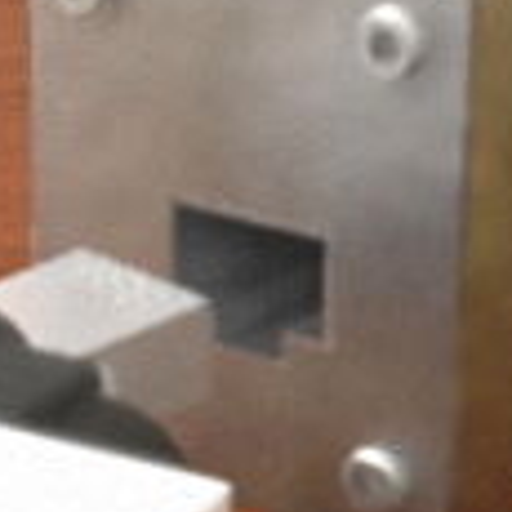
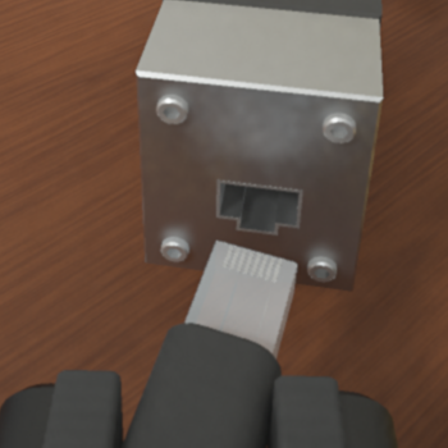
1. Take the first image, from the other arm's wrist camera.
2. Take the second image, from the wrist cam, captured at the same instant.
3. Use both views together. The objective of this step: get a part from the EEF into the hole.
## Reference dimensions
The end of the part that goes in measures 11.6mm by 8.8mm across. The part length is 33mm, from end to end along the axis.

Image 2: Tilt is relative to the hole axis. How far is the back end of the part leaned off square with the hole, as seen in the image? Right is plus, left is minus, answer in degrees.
-9°
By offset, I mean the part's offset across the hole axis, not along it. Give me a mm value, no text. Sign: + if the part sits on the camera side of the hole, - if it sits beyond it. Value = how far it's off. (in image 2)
0.9
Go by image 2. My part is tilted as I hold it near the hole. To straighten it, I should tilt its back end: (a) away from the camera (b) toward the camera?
b
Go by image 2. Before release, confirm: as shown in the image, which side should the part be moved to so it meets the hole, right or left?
Left
